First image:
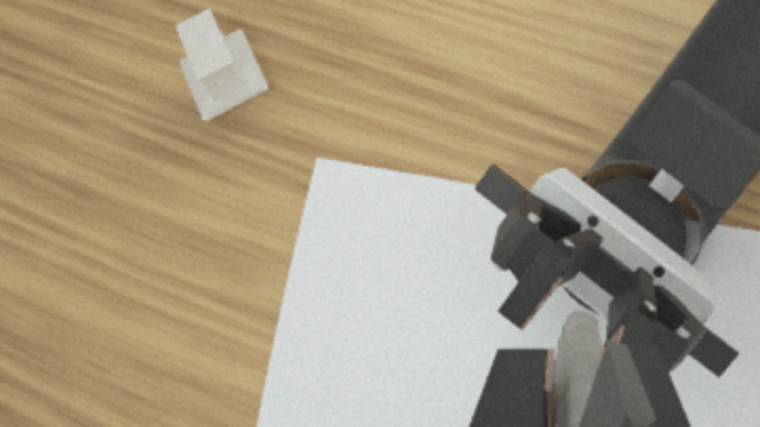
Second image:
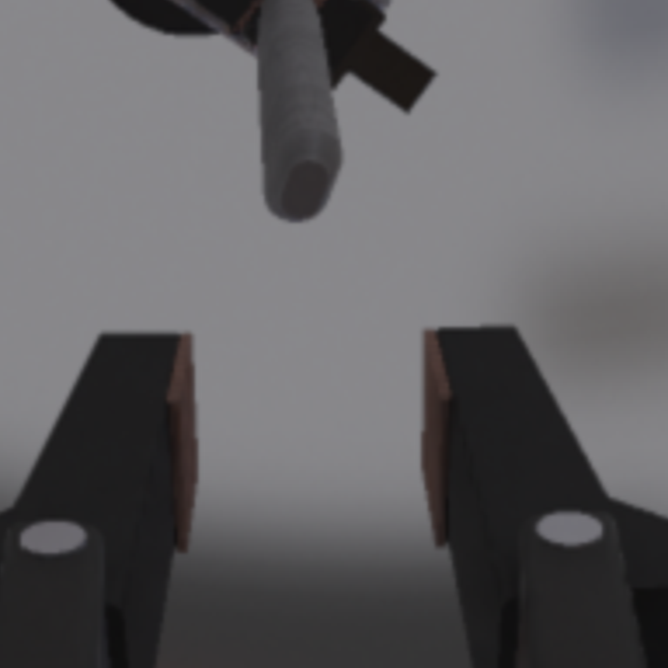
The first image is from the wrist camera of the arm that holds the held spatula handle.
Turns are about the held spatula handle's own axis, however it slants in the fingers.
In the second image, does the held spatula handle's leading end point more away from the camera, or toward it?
Toward
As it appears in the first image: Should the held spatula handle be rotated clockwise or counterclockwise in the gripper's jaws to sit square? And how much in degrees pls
Counterclockwise, 19°
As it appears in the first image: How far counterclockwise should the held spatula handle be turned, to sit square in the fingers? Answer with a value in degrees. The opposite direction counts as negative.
19
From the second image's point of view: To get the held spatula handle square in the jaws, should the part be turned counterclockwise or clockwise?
Clockwise
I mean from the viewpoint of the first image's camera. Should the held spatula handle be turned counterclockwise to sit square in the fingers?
Yes
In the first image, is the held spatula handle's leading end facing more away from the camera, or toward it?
Away
